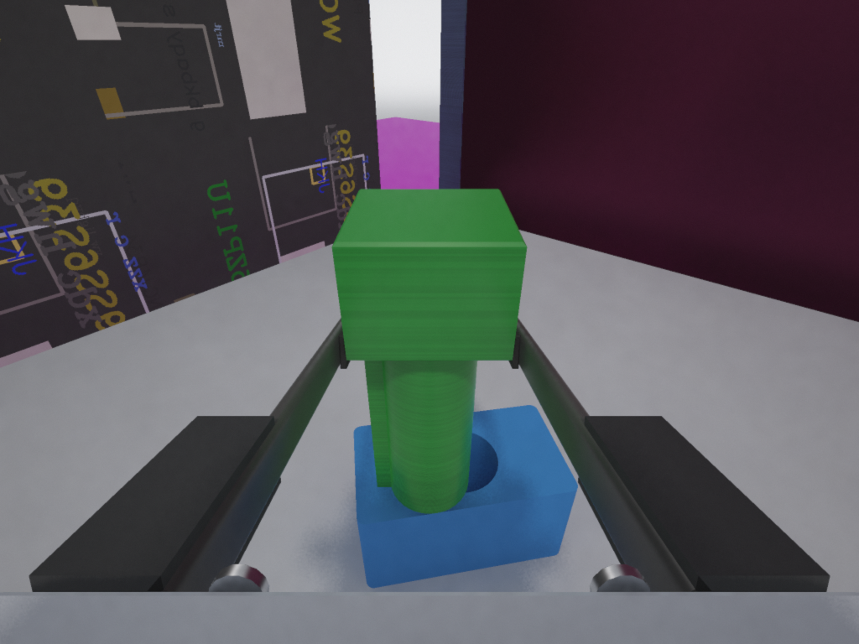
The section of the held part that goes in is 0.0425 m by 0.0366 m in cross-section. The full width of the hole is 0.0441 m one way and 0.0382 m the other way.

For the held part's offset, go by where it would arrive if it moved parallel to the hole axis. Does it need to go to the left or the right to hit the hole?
right
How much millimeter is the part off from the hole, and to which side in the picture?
14 mm to the left
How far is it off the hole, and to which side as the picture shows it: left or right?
14 mm to the left
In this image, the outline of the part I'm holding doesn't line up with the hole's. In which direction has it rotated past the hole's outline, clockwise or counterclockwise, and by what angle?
Clockwise, 10°.
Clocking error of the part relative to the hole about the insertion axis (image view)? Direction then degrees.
CW 10 deg
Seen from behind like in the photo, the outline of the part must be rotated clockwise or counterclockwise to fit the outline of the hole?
counterclockwise
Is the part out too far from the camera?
No
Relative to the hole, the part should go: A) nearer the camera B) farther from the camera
B
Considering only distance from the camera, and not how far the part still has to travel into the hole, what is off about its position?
It is too close to the camera
